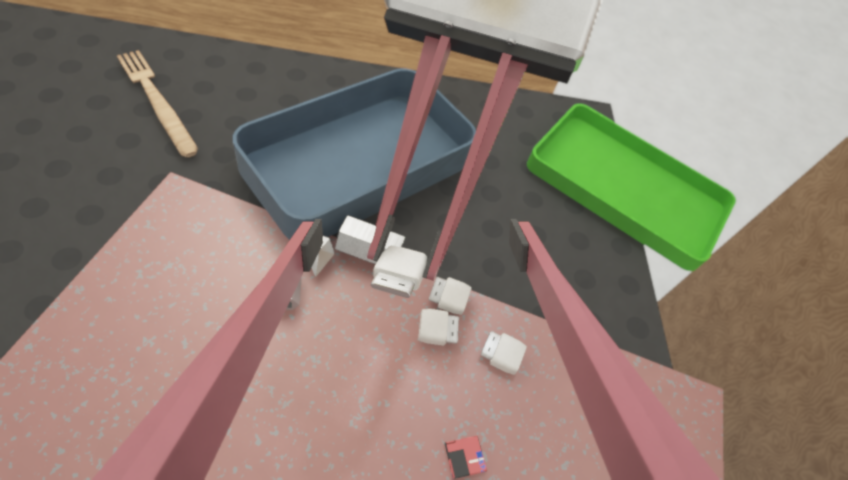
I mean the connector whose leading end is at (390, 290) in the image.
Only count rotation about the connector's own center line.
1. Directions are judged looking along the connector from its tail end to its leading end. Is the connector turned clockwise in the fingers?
yes

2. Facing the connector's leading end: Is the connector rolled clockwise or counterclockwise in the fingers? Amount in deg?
counterclockwise, 4.5 degrees
